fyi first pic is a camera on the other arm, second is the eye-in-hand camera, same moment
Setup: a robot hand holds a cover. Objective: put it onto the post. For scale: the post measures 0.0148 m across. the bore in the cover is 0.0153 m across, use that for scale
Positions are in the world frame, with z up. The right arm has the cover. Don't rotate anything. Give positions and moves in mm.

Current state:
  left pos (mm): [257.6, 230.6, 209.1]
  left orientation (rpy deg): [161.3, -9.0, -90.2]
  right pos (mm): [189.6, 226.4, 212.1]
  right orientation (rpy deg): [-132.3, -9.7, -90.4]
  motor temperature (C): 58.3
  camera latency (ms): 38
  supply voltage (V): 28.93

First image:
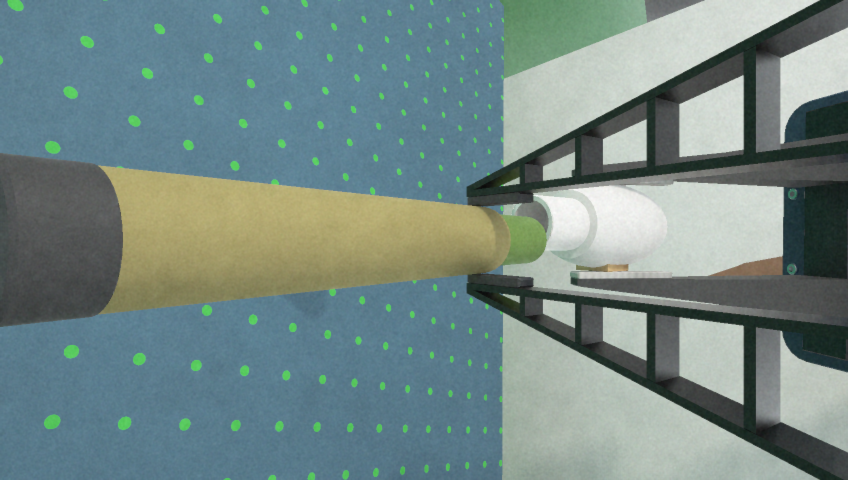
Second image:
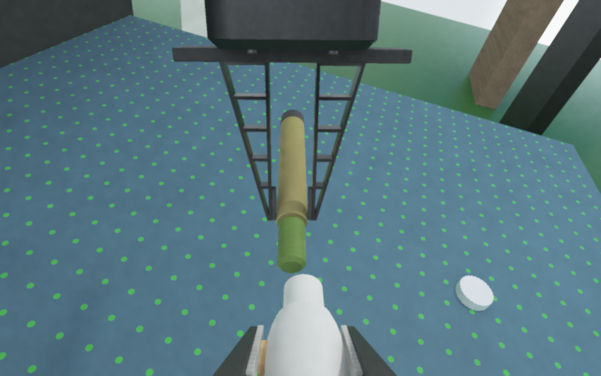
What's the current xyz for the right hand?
[189.6, 226.4, 212.1]
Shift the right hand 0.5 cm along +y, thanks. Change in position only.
[0.0, 5.0, 0.0]
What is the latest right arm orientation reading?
[-132.3, -9.7, -90.4]
